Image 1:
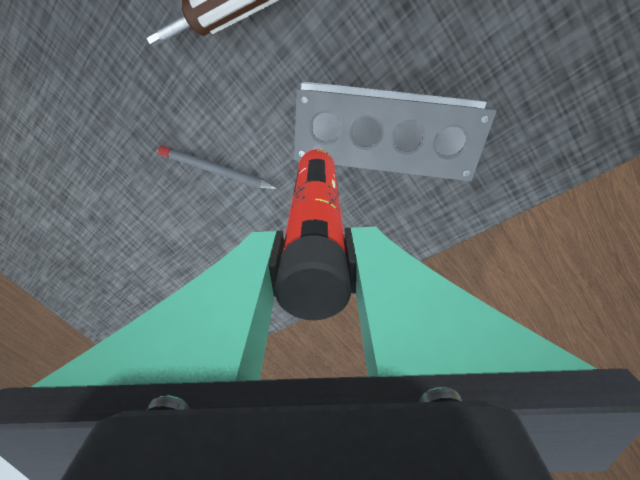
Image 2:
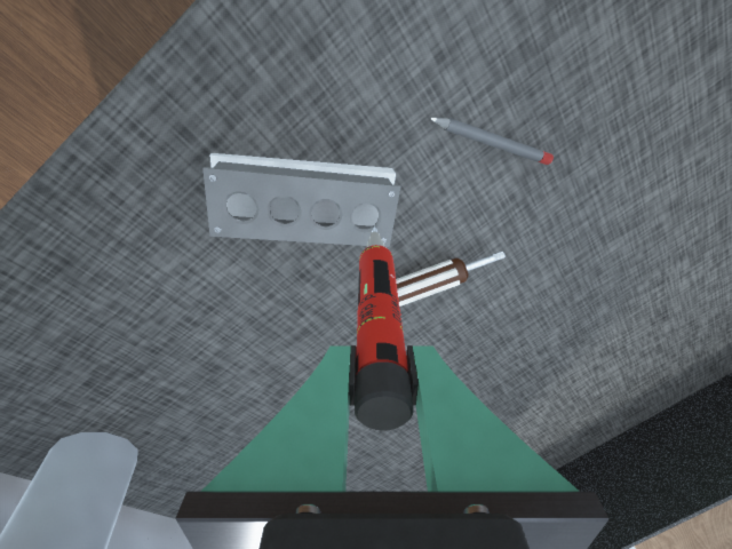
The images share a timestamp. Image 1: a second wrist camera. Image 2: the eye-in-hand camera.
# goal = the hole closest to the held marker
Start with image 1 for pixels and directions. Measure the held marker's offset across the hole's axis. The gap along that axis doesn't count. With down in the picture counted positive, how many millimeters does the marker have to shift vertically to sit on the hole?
-5 mm
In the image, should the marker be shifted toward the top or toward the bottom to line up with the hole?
Toward the top
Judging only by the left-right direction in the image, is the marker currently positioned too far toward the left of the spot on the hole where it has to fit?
Yes
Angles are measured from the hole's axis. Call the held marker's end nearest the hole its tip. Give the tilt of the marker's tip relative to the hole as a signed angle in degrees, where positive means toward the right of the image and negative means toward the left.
-7.4°
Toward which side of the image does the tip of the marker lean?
Left
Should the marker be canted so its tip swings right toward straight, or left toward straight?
Right
